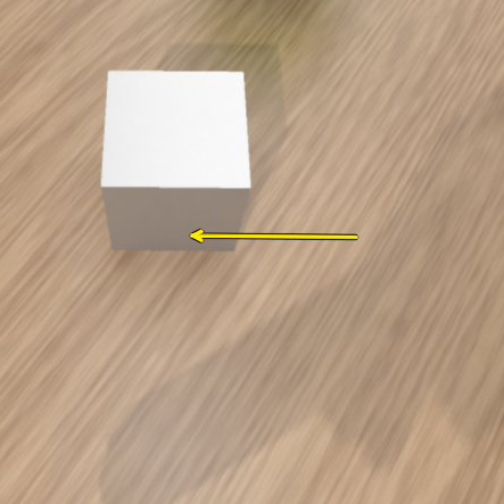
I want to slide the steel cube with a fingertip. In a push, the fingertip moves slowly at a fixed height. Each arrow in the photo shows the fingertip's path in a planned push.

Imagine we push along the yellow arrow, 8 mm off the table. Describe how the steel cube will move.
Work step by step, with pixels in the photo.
The push goes from (356, 237) to (192, 235).
In the photo, it goes mostly left.
The center of mass is at (174, 165). Projected to the push's height, it's at (173, 186).
The push's line passes below the center of mass.
Pushing left, below the center of mass, turns it clockwise.
Answer: It slides, and turns clockwise by about 35° (seen from above).
